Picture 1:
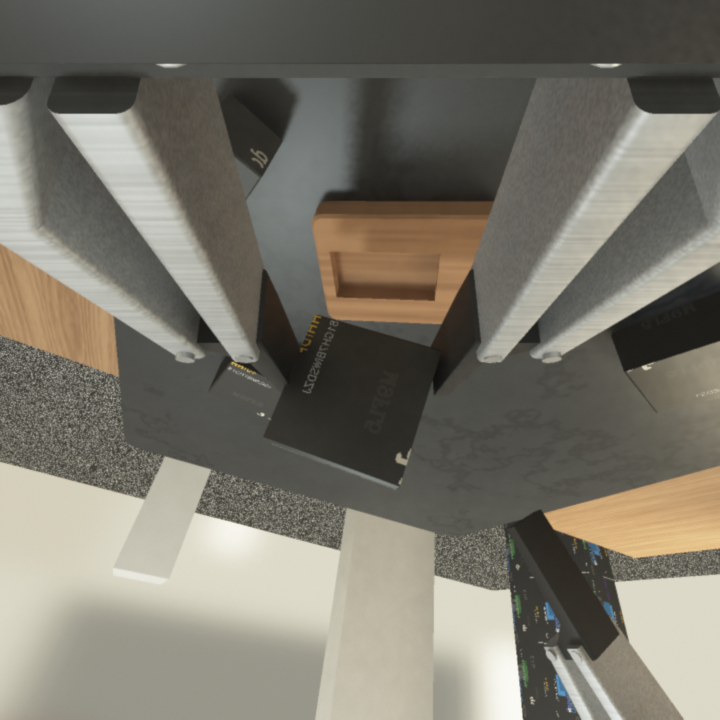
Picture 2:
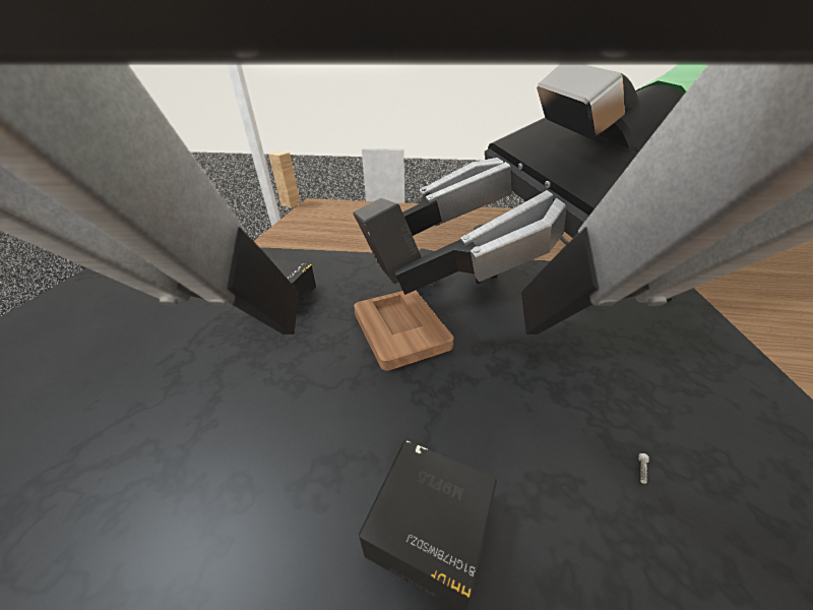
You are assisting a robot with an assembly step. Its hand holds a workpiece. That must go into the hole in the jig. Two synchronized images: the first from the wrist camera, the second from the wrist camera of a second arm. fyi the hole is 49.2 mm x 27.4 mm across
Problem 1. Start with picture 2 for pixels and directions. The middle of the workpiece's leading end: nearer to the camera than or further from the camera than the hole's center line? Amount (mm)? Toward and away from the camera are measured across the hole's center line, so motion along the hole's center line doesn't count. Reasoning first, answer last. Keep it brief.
Picture 2: leading end at [400, 267], hole at [396, 313]
Picture 1: leading end at [378, 344], hole at [384, 277]
Let g be the gap along the axis, d the offset away from picture 2's camera, and s the offset to the right in picture 2
s ≈ 4.7 mm
In picture 2 it looks 35.8 mm out along the axis: 0.79 g + 0.62 d - 0.01 s = 35.8
In picture 1 it looks 1.3 mm across the axis (right is positive): -0.97 d + 0.24 s = 1.3
Solving: g = 45.5 mm, d = -0.2 mm
=> 0.2 mm nearer
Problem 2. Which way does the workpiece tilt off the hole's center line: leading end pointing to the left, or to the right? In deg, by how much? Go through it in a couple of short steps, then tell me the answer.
Leading end at [400, 267]
30 mm back along its center line: [384, 232]
If it were straight, that would be at [400, 230]
The difference has a component of 15.6 px to the left
At about 1.37 px/mm, that's 15.6 / 1.37 = 11.4 mm
Its rear end leans asin(11.4 / 30) = 22° that way, so its leading end points to the right
=> 22° right
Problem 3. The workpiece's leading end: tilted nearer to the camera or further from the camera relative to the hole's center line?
Nearer
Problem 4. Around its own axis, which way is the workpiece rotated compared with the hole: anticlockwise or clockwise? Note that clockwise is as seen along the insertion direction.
Clockwise
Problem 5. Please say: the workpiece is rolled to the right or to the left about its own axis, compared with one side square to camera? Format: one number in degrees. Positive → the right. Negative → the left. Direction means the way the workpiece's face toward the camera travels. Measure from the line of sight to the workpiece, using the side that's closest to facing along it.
8
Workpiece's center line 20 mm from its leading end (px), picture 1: [361, 391]
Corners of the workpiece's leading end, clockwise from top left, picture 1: [318, 314], [439, 349], [432, 371], [329, 340]
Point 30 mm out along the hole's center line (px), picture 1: [377, 323]
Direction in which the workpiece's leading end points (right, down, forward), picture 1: [0.33, -0.90, 0.27]
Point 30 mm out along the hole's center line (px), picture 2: [395, 284]
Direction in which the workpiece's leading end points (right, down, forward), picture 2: [0.39, 0.79, 0.48]
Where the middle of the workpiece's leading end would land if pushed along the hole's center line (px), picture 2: [401, 313]
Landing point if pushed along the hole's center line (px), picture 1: [388, 269]
